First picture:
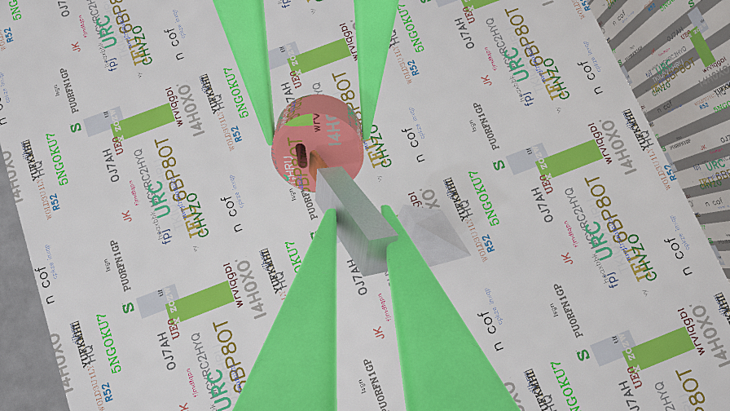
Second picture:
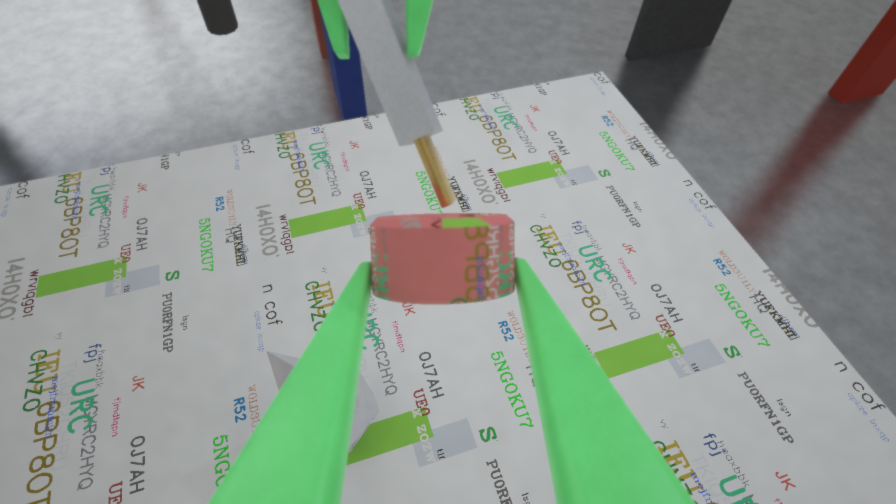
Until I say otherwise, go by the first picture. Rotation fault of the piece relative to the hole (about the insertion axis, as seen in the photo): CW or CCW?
CW

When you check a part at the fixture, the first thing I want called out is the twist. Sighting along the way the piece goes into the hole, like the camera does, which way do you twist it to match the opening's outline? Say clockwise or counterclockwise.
counterclockwise

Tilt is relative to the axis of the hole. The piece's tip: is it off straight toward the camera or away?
Away, by 8°.

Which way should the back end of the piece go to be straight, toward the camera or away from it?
Away from the camera, by 8°.

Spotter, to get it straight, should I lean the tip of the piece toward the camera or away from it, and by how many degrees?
Toward the camera, 8°

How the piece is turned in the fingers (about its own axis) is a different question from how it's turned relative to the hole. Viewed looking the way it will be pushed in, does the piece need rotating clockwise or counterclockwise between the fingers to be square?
counterclockwise

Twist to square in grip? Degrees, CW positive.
-10°

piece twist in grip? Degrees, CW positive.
+10°

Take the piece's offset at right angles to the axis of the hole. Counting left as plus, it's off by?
-5.2 mm

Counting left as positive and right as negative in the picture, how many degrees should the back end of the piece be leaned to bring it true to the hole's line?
20°
